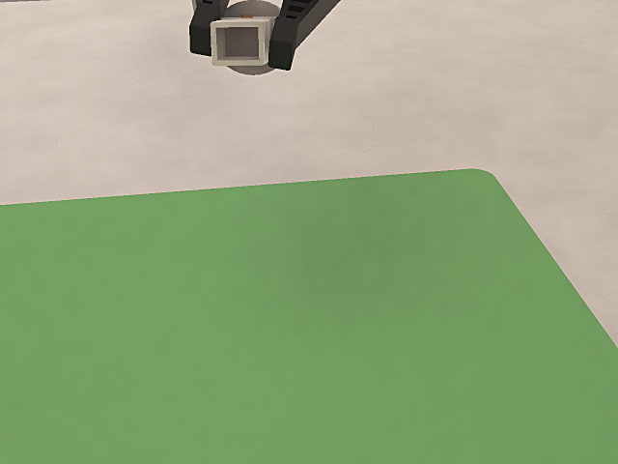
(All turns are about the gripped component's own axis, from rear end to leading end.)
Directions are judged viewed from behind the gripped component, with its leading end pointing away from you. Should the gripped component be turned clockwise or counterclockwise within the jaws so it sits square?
counterclockwise

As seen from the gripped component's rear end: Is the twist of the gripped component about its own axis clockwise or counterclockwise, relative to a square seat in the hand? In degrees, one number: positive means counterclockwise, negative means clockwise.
-10

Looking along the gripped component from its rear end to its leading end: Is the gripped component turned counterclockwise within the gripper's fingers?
no
